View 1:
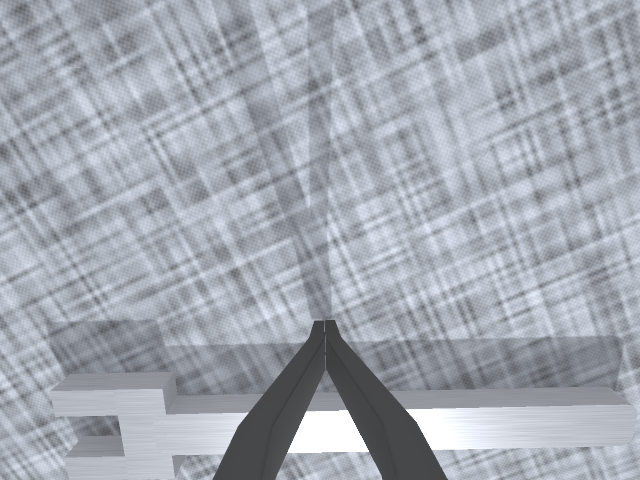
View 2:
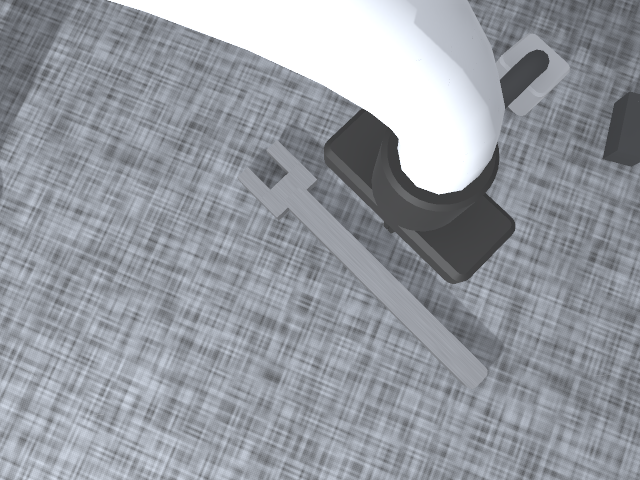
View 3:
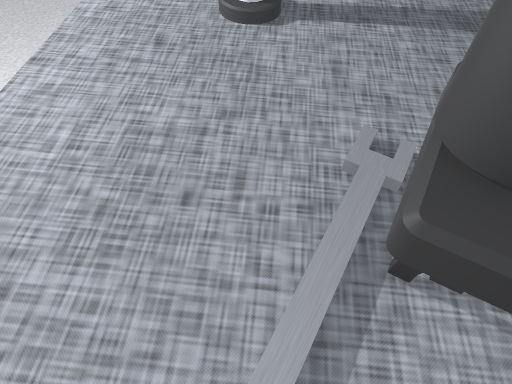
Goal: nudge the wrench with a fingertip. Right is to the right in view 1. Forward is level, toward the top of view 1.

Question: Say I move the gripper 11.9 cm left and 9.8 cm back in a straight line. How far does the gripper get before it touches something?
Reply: About 4.5 cm
